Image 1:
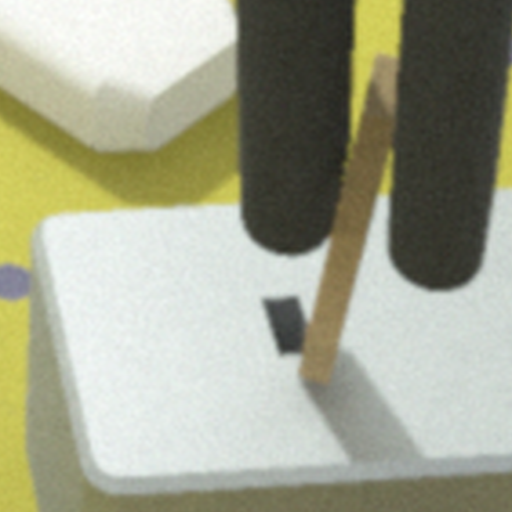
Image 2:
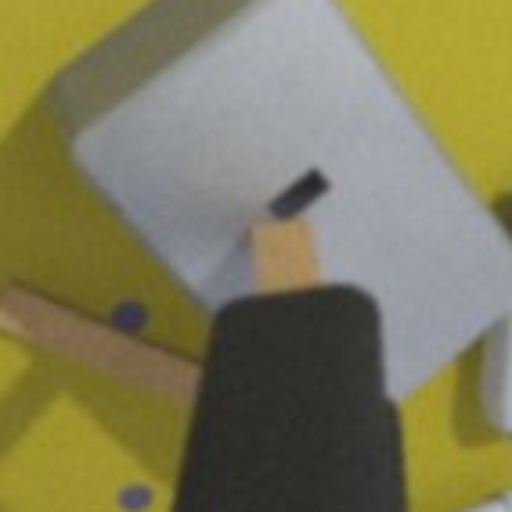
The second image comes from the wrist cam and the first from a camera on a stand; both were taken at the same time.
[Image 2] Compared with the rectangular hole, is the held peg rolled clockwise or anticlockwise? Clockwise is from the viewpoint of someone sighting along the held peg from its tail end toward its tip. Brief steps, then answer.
Across its tip, its midline runs from [253, 237] to [310, 226]
Matched to the rectangular hole, that would run from [258, 246] to [305, 217]
So it's rolled about 24° clockwise
Answer: Clockwise
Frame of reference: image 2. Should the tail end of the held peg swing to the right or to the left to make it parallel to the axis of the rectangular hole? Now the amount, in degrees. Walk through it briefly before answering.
Tip at [281, 231]
10 mm back along its center line: [288, 270]
If it were straight, that would be at [305, 259]
The difference has a component of 15.8 px to the left
At about 7.55 px/mm, that's 15.8 / 7.55 = 2.1 mm
Its tail end leans asin(2.1 / 10) = 12° that way, so its tip points to the right
Answer: Right, 12°
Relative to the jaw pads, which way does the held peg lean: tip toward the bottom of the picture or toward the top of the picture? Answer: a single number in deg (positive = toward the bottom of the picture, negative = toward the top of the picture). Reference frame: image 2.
-6
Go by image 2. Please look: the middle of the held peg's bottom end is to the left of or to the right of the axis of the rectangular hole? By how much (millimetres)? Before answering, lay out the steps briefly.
Tip at [281, 231], rectangular hole at [299, 196]
Gap along the axis ≈ 1.2 mm
Pushed straight in, it lands at [279, 228]
Its miss has a component of 19.9 px to the left
Scale that way ≈ 7.06 px/mm
Offset = 19.9 / 7.06 = 2.8 mm
Answer: Left, 2.8 mm
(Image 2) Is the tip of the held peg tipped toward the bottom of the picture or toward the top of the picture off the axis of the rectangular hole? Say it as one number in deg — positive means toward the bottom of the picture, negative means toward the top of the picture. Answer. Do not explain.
-8
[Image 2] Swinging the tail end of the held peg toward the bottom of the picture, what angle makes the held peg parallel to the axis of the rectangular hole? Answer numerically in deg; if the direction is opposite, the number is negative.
-8
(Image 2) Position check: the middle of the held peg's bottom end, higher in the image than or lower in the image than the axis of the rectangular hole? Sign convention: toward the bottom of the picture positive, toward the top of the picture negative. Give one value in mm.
4.6
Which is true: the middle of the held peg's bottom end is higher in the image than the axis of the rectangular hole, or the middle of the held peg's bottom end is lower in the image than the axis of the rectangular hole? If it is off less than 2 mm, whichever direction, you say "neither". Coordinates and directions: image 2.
Lower
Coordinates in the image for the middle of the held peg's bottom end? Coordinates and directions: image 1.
[319, 350]
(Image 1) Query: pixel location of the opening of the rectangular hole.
[288, 325]
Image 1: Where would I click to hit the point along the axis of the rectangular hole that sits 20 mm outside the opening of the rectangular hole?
[301, 189]
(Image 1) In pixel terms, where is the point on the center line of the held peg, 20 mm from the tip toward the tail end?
[344, 251]
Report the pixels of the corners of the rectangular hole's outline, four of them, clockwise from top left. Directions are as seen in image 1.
[260, 298], [298, 295], [318, 353], [278, 356]
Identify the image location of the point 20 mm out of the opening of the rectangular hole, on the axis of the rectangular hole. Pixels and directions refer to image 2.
[351, 249]
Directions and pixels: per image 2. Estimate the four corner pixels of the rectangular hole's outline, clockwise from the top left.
[265, 205], [315, 165], [332, 187], [283, 226]
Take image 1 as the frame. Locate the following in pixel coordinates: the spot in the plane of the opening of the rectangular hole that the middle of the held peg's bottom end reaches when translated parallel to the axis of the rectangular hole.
[318, 358]
